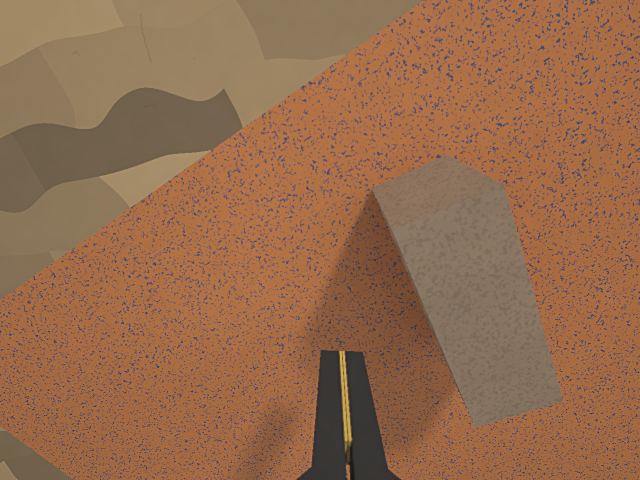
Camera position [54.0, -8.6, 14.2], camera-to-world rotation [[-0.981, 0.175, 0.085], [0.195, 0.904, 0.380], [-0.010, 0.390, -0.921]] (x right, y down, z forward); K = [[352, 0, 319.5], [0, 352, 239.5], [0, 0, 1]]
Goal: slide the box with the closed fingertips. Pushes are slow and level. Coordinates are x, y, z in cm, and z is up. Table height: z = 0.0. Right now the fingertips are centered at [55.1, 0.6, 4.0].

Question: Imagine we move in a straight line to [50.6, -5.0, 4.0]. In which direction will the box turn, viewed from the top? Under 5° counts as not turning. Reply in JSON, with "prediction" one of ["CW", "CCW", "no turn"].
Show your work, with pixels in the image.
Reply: The push goes from [341, 361] to [458, 194].
In the image, it goes mostly up.
The center of mass is at [460, 286]. Projected to the push's height, it's at [476, 310].
The push's line passes left of the center of mass.
Pushing up, left of the center of mass, turns it clockwise.
Answer: {"prediction": "CW"}
